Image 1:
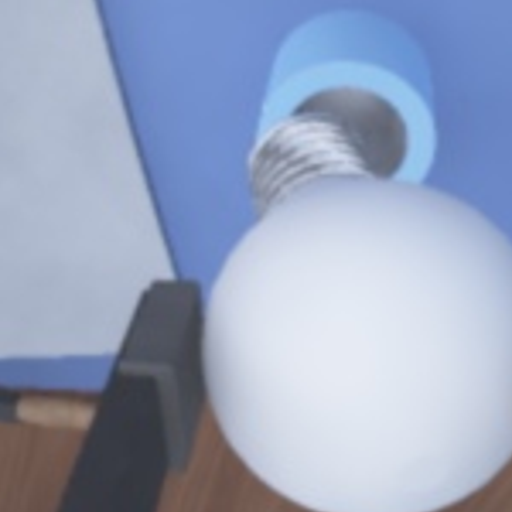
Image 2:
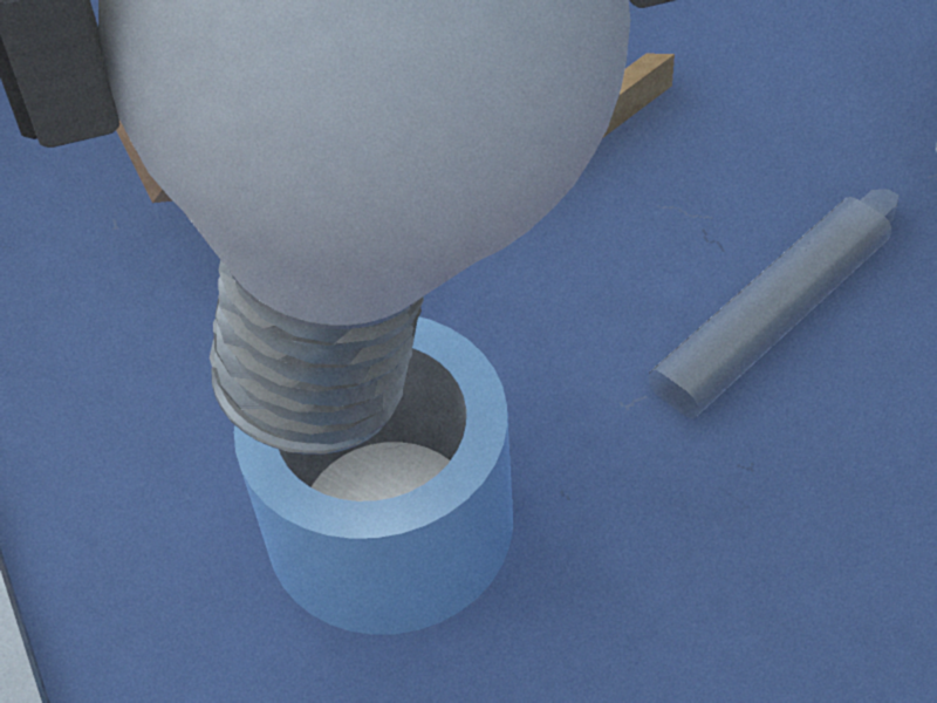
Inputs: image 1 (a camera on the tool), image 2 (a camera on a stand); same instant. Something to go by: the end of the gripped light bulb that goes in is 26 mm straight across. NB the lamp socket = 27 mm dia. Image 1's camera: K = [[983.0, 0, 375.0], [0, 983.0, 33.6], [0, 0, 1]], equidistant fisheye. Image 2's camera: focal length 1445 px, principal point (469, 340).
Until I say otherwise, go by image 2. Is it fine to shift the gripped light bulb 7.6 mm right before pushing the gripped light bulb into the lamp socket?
Not yet. Swing the gripped light bulb's back end 15° left, pivoting on its leading end. Then make that move, and guide it straight in.
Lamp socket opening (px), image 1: (346, 141)
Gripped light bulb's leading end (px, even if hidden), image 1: (307, 164)
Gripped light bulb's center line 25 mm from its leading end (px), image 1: (332, 232)
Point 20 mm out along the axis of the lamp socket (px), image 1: (342, 191)
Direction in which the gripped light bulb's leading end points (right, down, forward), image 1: [-0.24, -0.39, 0.89]
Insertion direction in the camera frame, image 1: [0.01, -0.40, 0.92]
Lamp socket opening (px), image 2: (370, 418)
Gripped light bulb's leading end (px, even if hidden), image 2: (305, 382)
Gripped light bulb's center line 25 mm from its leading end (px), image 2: (328, 250)
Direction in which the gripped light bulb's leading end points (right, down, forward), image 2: [-0.19, 0.66, 0.73]
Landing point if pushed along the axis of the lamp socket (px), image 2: (316, 429)
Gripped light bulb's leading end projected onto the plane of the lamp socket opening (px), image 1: (311, 138)

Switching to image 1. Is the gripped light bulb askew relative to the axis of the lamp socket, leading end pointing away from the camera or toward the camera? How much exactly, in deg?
Away, 2°
